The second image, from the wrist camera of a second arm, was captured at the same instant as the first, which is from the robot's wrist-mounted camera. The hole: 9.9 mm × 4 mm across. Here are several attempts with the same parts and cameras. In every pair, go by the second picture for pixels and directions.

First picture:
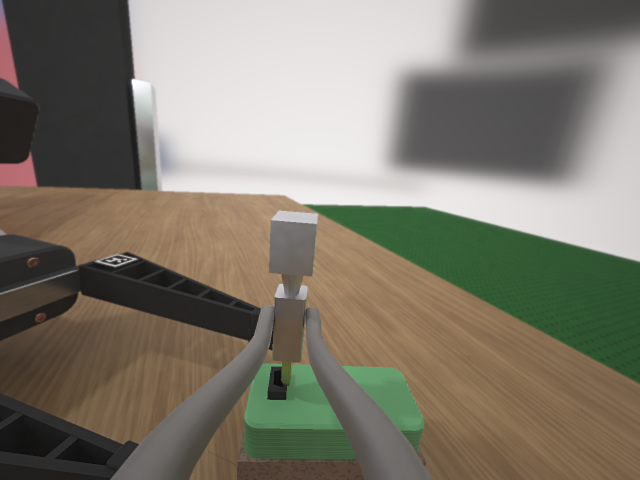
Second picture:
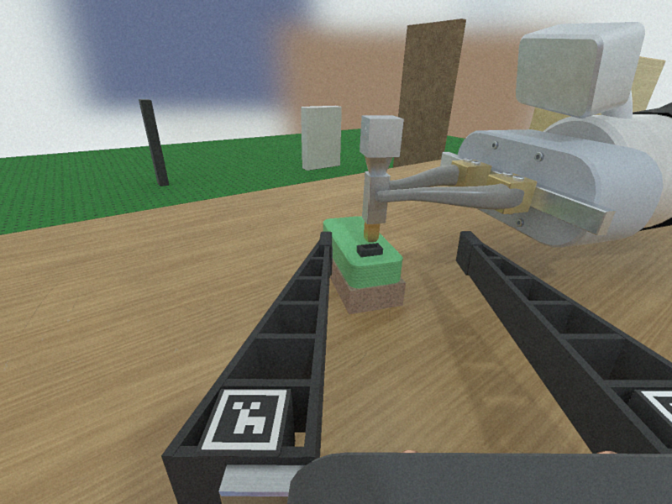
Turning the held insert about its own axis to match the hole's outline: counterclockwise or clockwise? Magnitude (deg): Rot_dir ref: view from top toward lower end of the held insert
counterclockwise, 5°
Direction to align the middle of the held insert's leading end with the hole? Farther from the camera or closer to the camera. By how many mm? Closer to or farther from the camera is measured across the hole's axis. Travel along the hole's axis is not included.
closer, 4 mm
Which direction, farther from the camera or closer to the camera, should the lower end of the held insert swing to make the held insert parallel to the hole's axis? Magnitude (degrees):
0°
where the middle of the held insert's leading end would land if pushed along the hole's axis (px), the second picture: (371, 243)

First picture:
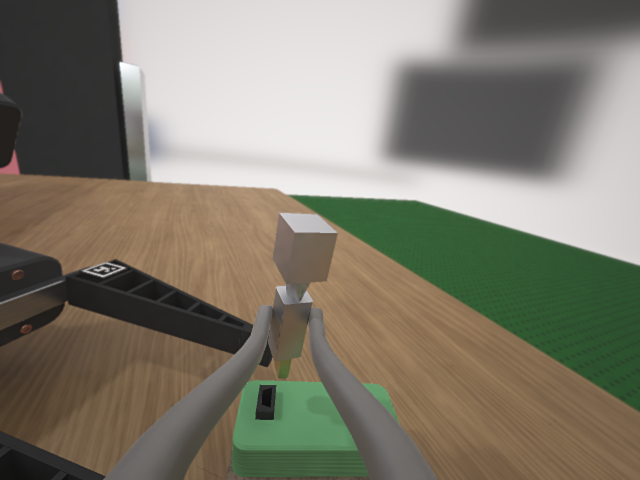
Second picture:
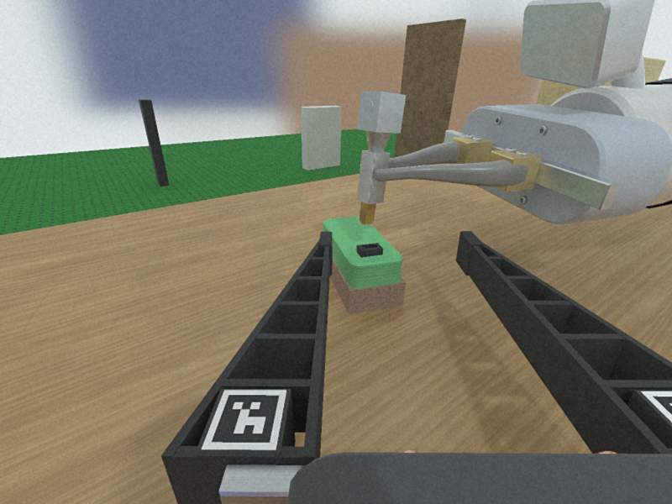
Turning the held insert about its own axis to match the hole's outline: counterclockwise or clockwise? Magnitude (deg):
clockwise, 19°
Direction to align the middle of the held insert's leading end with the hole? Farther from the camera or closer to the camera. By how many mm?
closer, 4 mm
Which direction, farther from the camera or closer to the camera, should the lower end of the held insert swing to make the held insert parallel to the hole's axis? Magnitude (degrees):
farther, 5°
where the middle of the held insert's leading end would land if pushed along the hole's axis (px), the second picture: (365, 243)

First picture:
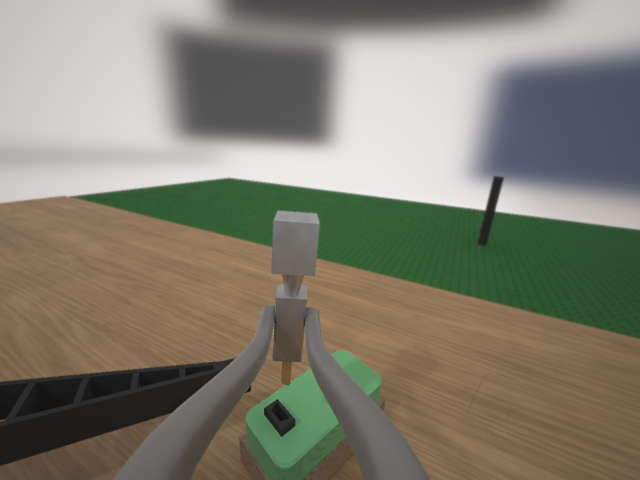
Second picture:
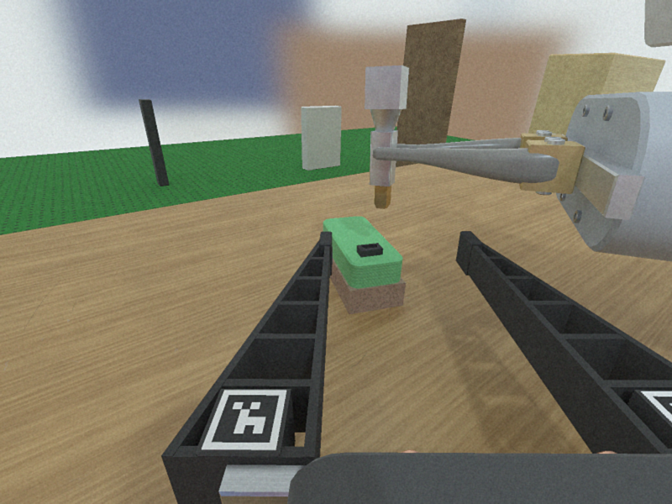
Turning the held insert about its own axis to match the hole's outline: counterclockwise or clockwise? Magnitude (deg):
counterclockwise, 40°
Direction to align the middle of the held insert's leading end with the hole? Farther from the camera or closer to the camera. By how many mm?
closer, 2 mm
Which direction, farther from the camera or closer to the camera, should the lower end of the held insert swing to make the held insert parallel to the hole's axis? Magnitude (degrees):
farther, 3°
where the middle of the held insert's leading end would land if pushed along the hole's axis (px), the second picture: (377, 245)

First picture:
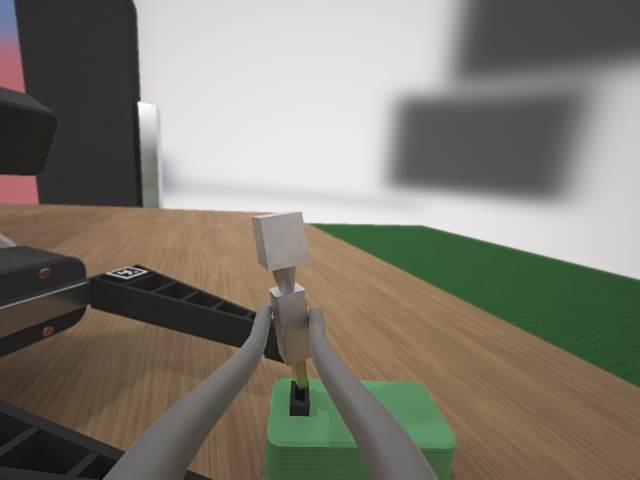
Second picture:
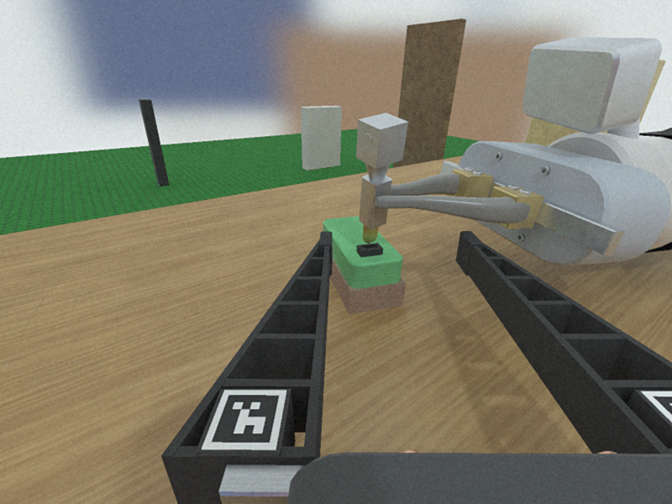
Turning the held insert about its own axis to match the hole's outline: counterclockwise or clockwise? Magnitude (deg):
clockwise, 20°
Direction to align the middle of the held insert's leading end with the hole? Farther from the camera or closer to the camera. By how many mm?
0 mm
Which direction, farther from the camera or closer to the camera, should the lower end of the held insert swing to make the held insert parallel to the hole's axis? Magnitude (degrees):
closer, 12°
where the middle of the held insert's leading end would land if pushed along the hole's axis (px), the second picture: (370, 246)
